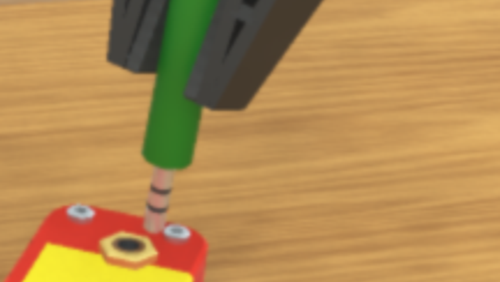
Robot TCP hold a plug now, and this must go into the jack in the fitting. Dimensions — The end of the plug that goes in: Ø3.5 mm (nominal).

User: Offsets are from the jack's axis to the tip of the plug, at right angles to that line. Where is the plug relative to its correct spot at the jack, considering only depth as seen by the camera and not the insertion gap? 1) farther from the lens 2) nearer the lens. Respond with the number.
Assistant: 1
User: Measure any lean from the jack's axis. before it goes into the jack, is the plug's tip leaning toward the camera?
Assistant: no
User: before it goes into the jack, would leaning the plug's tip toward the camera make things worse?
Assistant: no
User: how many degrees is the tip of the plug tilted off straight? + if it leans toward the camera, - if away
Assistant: -6°
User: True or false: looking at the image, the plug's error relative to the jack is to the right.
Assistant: True
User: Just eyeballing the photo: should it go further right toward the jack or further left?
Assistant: It should go further left.
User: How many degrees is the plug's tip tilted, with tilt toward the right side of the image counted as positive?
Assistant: -4°
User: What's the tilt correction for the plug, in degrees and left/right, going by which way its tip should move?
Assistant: 4° right
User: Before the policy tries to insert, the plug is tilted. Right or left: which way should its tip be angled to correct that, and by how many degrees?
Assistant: Right, 4 degrees
